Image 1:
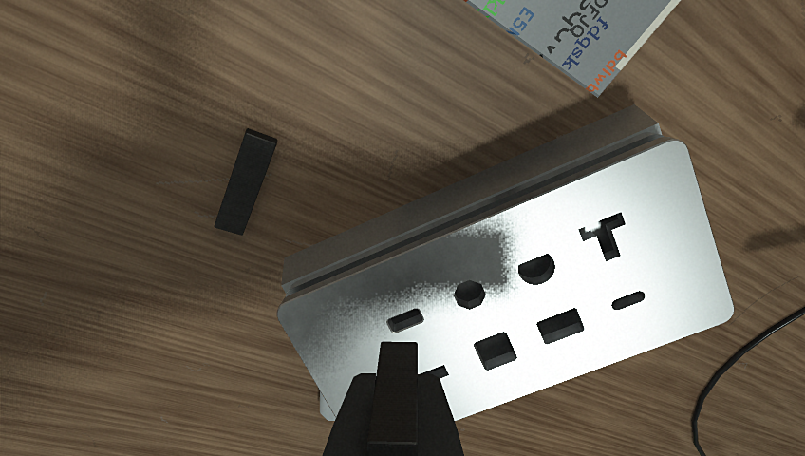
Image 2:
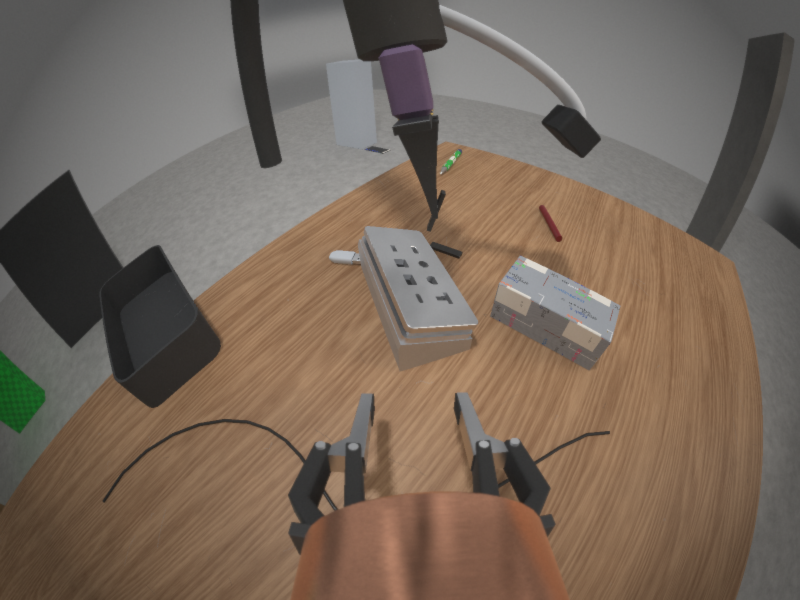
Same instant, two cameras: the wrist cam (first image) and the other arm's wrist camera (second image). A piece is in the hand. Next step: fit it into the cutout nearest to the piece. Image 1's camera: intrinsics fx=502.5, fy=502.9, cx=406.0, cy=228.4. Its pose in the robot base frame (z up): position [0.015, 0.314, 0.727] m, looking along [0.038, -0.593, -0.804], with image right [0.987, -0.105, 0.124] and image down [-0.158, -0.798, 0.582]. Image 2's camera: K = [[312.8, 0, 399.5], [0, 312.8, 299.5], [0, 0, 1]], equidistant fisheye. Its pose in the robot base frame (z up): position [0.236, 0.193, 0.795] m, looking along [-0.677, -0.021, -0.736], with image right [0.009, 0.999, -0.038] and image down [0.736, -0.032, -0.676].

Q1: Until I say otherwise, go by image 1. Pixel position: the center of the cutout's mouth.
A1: [405, 320]

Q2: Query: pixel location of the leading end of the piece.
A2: [399, 347]

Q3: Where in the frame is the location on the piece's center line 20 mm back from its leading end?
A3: [396, 396]

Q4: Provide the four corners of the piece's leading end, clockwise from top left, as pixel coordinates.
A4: [380, 341], [417, 341], [417, 354], [380, 354]

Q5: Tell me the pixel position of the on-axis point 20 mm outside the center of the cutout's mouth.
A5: [403, 357]

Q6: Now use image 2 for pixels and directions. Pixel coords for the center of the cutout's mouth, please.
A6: [414, 249]

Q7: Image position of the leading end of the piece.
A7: [428, 229]

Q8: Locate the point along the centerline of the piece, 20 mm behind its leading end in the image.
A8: [436, 209]

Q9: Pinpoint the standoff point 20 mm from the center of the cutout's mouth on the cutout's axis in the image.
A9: [422, 231]

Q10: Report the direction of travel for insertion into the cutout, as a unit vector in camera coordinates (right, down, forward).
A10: [-0.29, 0.72, 0.63]

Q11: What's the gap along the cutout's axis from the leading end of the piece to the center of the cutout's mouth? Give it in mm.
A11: 23 mm

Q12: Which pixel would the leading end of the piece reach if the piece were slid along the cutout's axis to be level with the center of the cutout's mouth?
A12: [420, 250]

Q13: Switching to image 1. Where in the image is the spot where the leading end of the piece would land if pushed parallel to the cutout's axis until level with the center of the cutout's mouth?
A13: [401, 306]

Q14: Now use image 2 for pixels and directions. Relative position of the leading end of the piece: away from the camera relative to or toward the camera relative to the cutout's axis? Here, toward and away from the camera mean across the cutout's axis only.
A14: Away

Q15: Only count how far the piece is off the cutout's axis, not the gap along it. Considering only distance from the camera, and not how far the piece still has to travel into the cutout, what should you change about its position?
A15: Move it closer to the camera

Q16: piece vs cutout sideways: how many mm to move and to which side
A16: 5 mm, left

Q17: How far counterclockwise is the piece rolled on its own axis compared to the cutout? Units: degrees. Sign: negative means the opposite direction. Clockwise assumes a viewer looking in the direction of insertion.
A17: -25

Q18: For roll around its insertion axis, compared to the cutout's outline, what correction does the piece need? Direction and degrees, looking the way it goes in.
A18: Counterclockwise 25°

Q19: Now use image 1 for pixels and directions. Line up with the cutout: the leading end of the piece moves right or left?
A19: Right
